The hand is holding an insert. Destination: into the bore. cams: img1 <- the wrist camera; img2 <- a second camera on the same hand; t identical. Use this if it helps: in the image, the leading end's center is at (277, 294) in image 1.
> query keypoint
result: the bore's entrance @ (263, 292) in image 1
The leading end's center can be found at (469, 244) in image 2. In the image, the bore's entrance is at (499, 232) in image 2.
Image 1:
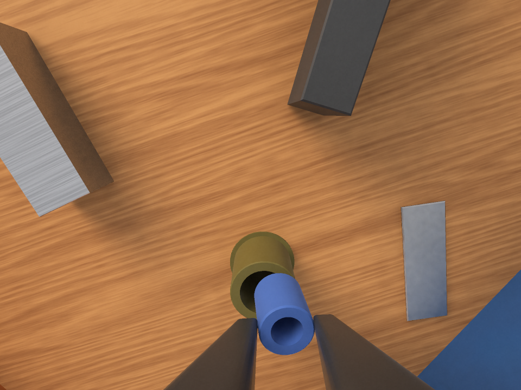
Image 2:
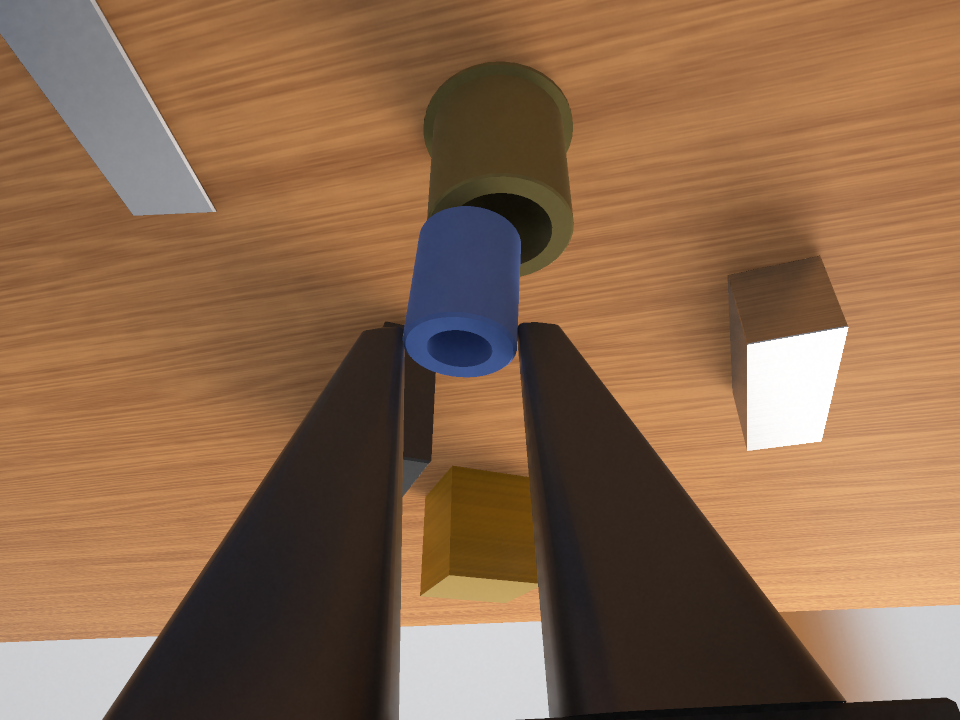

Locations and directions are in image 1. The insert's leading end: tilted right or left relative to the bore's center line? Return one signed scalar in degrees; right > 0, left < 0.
-4
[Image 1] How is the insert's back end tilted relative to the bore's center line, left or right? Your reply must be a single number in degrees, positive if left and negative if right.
-4
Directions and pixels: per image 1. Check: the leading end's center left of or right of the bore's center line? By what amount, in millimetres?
Right, 5.4 mm
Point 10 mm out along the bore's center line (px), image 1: (264, 307)
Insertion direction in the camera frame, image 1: [-0.02, -0.24, 0.97]
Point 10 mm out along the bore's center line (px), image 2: (500, 275)
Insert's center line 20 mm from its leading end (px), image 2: (460, 335)
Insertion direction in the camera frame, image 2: [0.00, -0.84, 0.54]
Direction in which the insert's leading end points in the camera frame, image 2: [0.07, -0.84, 0.54]
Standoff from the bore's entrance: 2.7 mm
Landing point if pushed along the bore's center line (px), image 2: (470, 233)
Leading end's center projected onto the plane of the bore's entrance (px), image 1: (277, 291)
